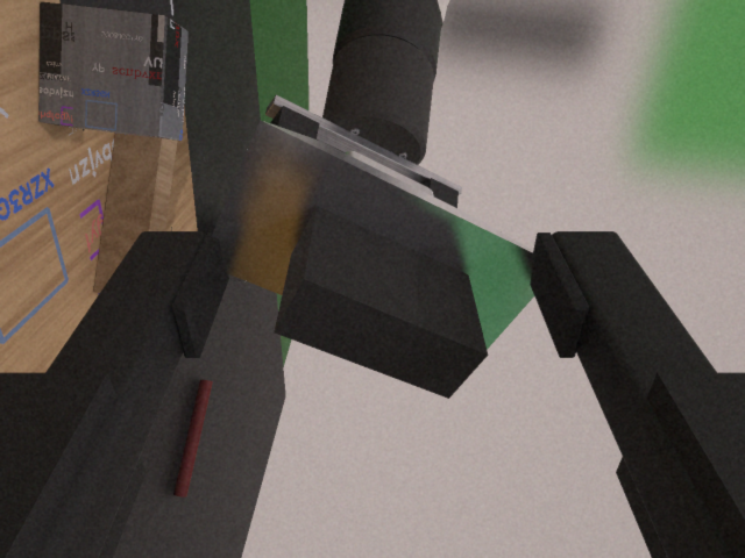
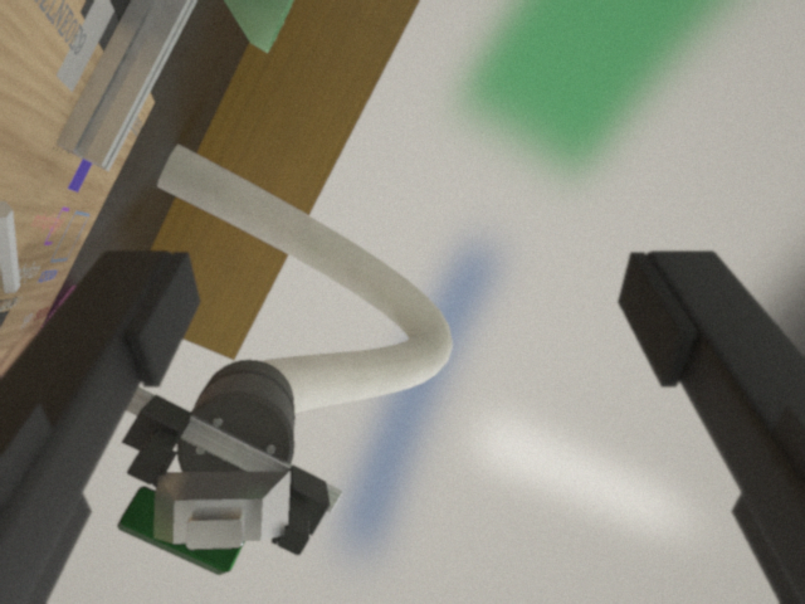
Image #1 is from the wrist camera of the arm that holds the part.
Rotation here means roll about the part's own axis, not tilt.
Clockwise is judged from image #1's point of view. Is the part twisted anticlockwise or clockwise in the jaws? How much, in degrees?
Clockwise, 27.9°
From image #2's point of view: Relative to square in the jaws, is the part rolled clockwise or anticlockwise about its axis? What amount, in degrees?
Anticlockwise, 27.9°
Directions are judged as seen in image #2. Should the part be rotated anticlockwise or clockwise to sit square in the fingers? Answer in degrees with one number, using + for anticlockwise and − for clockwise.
-27.9
